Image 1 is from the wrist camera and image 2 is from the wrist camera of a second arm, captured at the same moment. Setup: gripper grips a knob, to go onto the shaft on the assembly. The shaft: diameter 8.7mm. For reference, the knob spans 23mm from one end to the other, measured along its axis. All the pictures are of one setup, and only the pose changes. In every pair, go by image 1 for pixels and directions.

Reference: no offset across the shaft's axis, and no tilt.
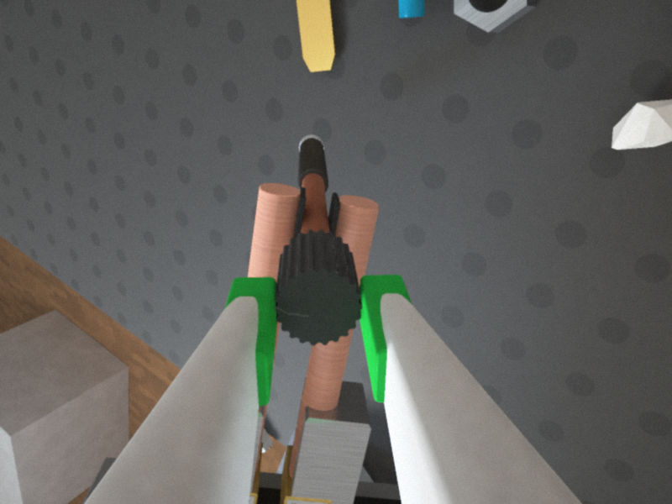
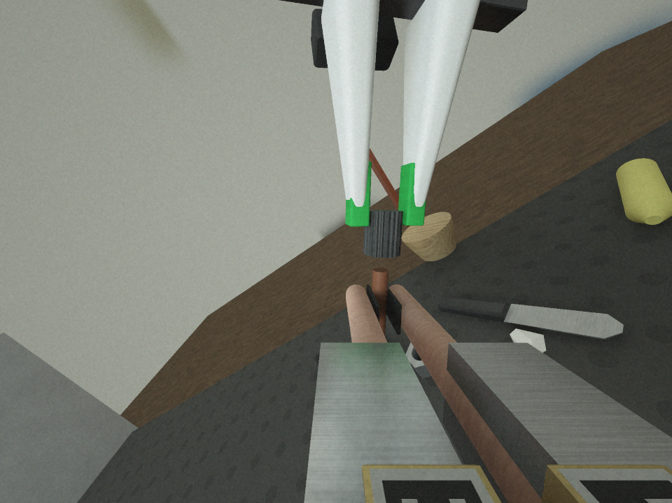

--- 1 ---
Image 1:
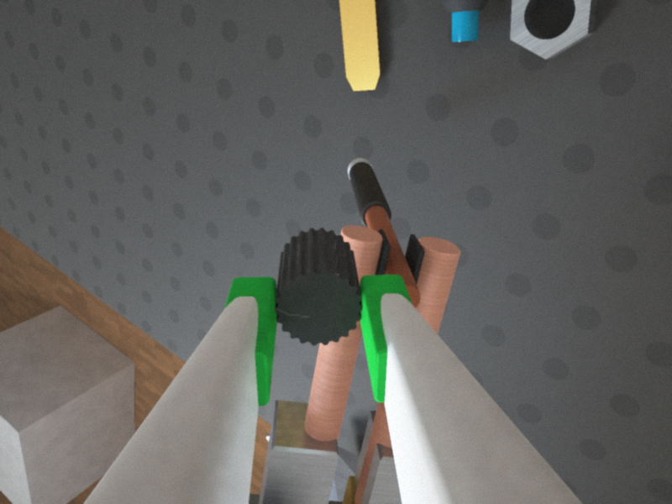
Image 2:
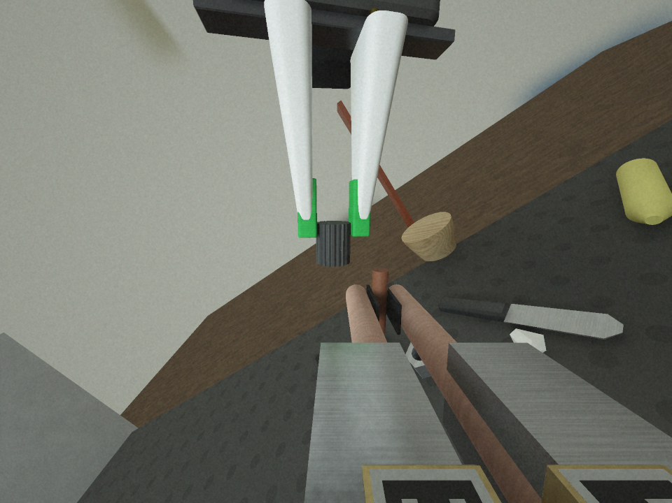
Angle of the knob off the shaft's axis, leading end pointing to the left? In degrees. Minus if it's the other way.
-0.7
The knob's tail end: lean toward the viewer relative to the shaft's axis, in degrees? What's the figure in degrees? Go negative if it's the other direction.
-1.2
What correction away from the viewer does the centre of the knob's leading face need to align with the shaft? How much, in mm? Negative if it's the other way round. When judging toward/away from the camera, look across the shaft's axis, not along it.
+18.0
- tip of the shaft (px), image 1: [405, 298]

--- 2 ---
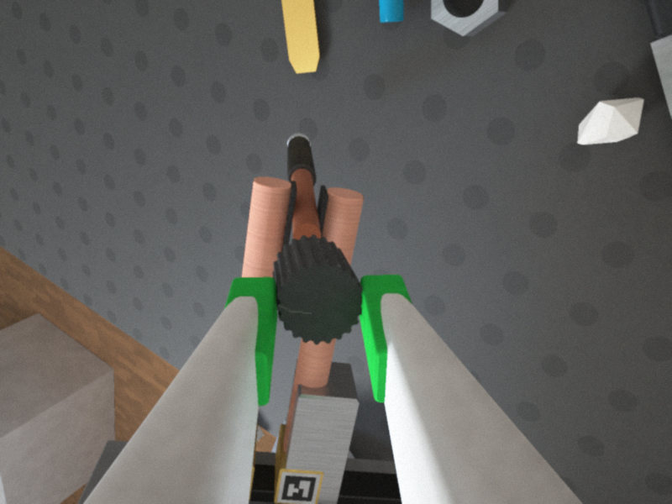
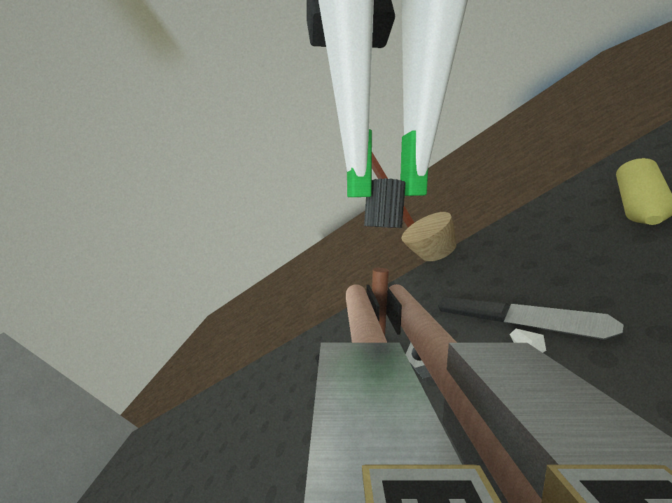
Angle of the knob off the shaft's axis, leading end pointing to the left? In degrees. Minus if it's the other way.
+4.6
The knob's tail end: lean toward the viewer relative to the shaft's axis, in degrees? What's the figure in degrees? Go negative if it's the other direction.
+6.4
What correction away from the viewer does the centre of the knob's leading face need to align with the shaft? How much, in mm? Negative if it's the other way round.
0.0
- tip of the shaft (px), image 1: [306, 236]

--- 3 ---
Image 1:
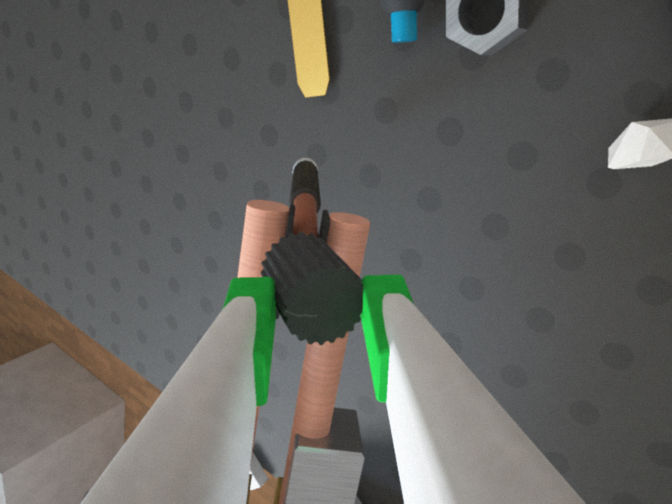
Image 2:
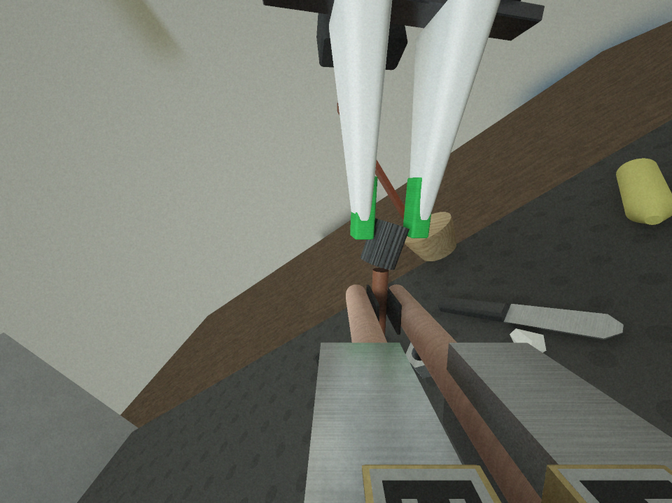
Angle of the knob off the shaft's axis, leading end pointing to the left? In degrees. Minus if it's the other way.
+17.0
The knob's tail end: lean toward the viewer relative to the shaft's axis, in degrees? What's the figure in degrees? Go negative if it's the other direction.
-0.3
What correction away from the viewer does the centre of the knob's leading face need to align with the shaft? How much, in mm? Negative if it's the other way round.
+1.1
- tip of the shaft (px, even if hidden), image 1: [304, 266]

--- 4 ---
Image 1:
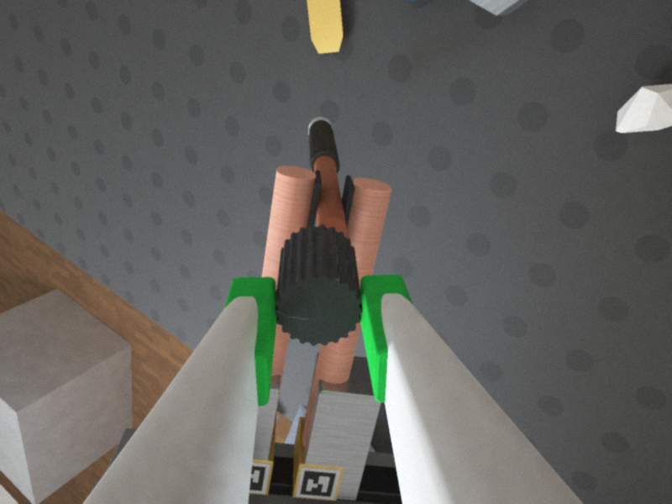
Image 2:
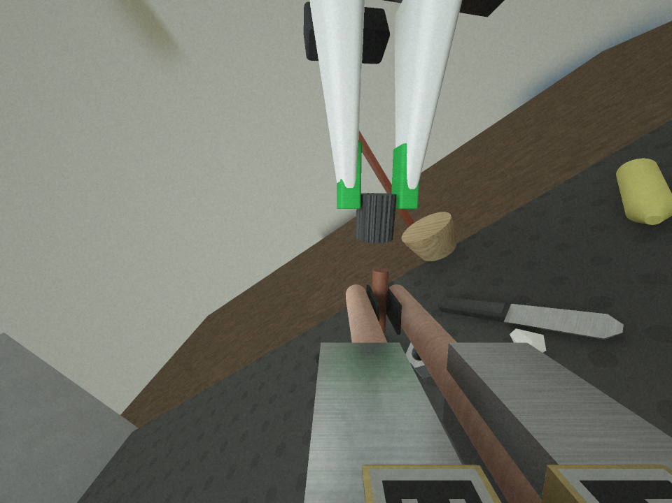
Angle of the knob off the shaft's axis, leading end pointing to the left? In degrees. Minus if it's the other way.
-1.2
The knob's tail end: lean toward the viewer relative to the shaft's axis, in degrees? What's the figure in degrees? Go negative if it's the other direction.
-4.9
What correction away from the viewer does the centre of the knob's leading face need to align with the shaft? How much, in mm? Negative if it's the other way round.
+0.6
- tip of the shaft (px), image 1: [332, 230]

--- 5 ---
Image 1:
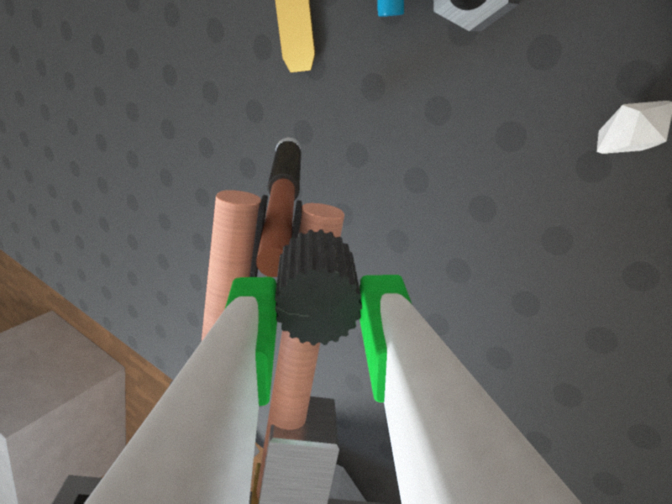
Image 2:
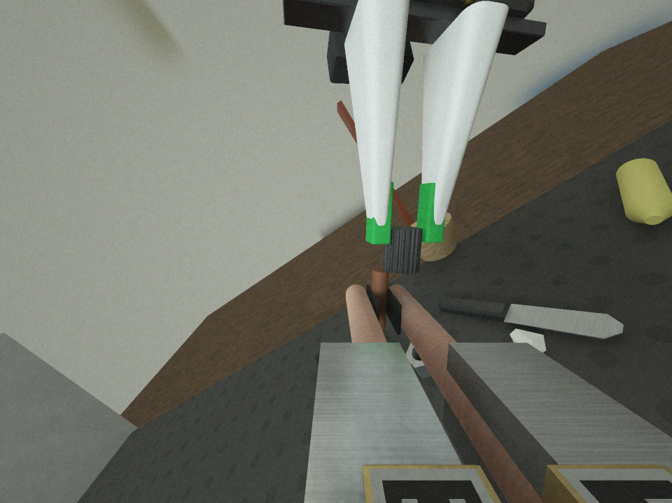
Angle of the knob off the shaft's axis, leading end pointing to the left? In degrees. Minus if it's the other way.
0.0
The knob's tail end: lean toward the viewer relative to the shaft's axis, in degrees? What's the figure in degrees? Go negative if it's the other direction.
0.0
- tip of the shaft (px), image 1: [273, 262]
